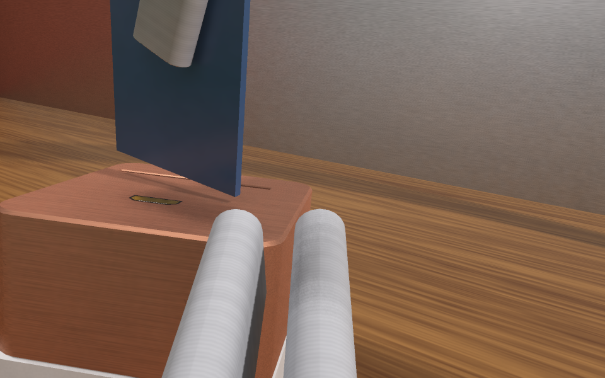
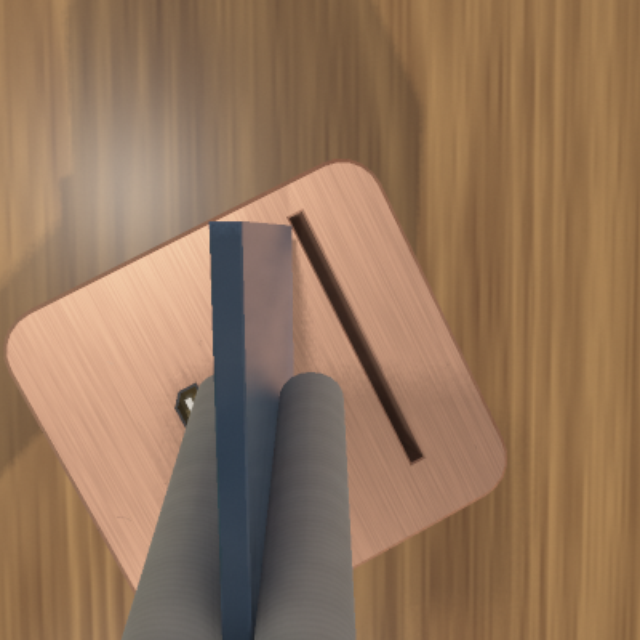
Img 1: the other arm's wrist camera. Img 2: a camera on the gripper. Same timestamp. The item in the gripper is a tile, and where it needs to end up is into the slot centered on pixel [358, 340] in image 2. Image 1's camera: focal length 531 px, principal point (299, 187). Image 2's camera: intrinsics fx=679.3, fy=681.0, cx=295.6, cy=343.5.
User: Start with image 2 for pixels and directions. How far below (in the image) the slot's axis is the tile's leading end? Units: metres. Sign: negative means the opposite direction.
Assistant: 0.0060

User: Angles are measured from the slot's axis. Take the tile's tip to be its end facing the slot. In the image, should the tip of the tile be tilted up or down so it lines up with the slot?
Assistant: down

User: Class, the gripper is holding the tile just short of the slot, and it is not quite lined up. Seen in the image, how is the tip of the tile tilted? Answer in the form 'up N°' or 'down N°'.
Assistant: up 6°

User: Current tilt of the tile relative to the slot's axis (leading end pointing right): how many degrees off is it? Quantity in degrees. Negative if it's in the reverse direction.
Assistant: 9

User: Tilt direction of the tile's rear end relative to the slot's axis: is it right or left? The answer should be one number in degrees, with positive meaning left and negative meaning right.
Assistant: 9

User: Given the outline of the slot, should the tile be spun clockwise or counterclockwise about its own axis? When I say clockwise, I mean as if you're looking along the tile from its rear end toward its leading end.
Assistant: counterclockwise

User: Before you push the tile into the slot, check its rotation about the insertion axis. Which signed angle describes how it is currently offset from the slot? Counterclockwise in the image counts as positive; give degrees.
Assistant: -26°
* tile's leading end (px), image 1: (173, 171)
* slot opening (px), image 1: (193, 179)
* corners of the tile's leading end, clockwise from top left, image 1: (116, 150), (122, 149), (240, 195), (234, 197)
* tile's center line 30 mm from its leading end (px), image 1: (173, 85)
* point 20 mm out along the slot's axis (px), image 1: (196, 126)
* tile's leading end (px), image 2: (287, 371)
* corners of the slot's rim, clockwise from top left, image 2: (288, 217), (302, 211), (423, 456), (411, 463)
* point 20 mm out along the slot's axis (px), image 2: (380, 346)
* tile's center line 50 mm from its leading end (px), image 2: (267, 452)
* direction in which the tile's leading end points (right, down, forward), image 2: [0.04, -0.17, 0.99]
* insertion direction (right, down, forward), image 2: [-0.12, -0.06, 0.99]
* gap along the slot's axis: 0.0056 m
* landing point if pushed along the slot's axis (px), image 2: (284, 369)
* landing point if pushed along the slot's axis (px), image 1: (173, 187)
